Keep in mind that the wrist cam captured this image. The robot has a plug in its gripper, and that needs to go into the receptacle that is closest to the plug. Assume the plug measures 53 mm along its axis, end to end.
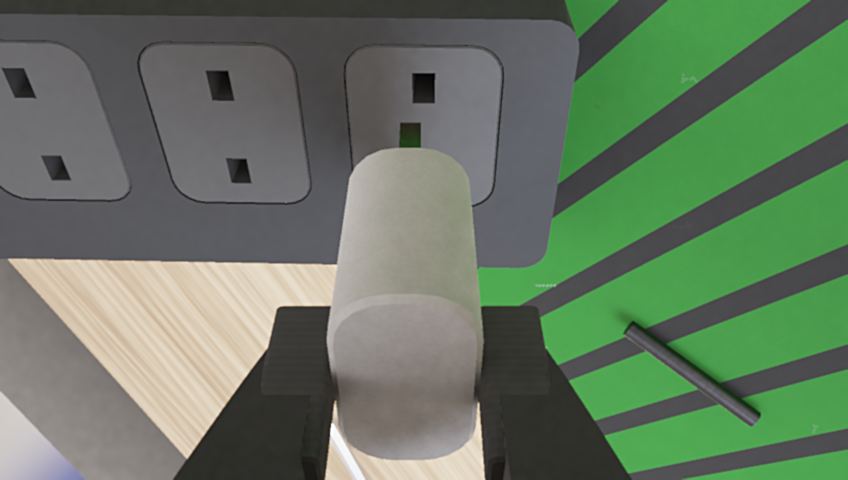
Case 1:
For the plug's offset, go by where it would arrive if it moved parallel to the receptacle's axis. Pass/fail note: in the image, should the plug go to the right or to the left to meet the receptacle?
To the right
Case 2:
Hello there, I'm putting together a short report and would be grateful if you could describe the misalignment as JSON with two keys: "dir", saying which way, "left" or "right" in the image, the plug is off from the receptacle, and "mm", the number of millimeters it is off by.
{"dir": "left", "mm": 2}
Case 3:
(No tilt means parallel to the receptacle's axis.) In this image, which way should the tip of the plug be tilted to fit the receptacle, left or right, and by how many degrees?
Right, 2 degrees
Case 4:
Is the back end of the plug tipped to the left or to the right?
right
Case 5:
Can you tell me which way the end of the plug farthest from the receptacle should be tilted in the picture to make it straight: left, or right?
Left
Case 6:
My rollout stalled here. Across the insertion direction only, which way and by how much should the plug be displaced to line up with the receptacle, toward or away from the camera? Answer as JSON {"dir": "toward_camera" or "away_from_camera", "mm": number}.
{"dir": "toward_camera", "mm": 2}
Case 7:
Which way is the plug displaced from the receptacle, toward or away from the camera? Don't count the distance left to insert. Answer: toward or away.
away
